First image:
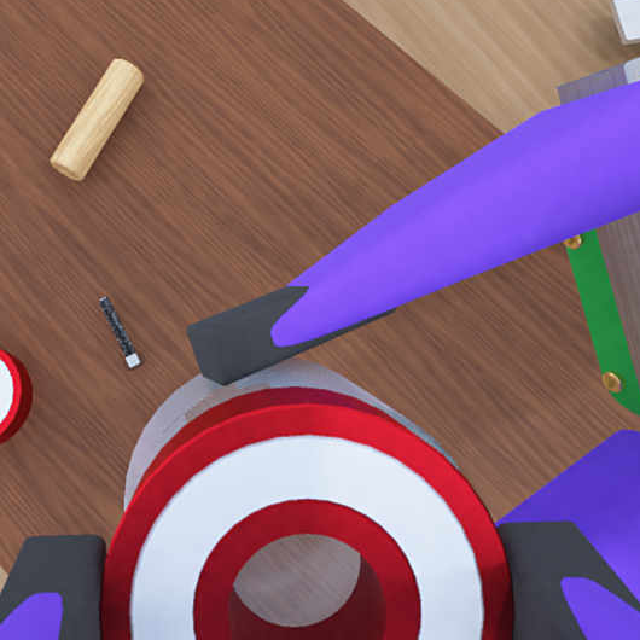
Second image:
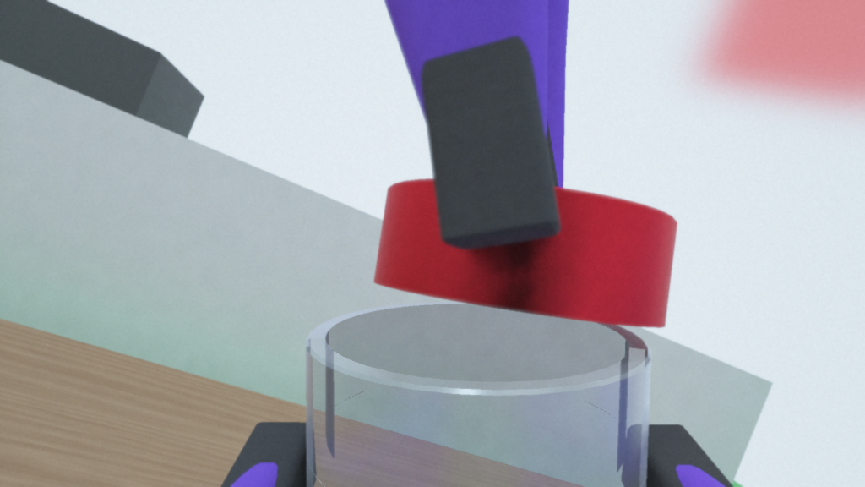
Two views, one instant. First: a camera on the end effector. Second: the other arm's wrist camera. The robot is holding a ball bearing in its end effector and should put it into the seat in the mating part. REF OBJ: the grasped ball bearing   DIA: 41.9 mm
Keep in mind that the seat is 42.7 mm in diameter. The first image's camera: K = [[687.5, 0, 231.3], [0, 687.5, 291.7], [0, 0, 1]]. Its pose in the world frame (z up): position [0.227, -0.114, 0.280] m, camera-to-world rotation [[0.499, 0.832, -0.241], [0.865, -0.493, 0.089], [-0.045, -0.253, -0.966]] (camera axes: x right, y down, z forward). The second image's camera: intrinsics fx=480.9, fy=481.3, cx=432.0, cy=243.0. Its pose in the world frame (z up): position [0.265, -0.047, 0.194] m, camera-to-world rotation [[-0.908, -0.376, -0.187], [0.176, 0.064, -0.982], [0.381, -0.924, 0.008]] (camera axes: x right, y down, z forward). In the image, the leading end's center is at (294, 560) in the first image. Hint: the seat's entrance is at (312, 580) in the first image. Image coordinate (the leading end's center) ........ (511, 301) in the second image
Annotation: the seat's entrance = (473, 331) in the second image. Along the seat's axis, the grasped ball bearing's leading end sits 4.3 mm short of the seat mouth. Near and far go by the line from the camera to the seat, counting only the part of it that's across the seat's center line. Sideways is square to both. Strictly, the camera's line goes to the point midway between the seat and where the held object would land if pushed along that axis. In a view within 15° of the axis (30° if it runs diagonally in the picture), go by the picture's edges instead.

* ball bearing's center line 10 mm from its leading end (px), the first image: (303, 596)
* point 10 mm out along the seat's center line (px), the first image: (335, 624)
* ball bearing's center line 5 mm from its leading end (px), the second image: (516, 268)
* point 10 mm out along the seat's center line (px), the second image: (474, 263)
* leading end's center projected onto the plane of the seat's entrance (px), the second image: (511, 328)
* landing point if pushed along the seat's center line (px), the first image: (286, 544)

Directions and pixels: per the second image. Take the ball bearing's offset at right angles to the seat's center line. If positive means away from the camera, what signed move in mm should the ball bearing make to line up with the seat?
-2 mm

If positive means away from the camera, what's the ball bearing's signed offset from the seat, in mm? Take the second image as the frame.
+2 mm

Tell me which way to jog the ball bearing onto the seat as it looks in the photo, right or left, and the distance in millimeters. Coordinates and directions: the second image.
Left, 6 millimeters

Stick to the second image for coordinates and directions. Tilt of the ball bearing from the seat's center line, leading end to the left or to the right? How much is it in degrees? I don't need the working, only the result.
6.8° left

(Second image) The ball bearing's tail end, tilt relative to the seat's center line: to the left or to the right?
right

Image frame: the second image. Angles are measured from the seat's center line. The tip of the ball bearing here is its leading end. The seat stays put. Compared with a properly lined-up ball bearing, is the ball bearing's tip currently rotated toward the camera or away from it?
The tip is rotated 7.1° toward the camera.

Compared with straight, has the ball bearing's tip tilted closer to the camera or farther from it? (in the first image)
Farther from the camera.

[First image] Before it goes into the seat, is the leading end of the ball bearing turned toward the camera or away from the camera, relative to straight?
away
